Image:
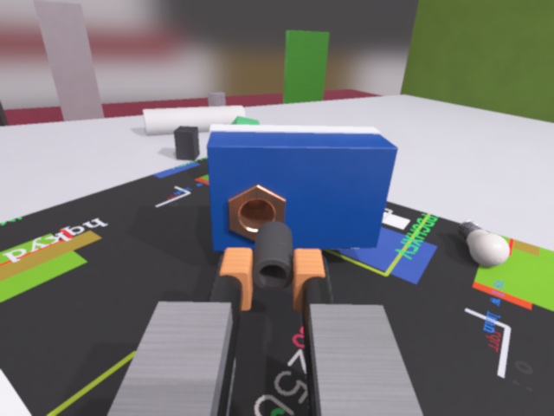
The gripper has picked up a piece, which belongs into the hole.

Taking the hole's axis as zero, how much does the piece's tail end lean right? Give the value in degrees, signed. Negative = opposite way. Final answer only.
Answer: -6
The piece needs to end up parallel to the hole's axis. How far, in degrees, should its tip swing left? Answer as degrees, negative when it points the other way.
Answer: 6
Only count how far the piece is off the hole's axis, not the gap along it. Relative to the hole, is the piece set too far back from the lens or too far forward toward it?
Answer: Too far back from the lens, 5.2 mm.
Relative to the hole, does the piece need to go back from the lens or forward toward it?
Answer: Forward toward the lens, 5.2 mm.
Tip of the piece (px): (274,236)
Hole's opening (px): (257,215)
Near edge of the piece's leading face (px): (272,221)
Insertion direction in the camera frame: [-0.09, -0.47, 0.88]
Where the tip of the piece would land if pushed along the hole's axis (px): (272,223)
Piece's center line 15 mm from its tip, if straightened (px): (277,256)
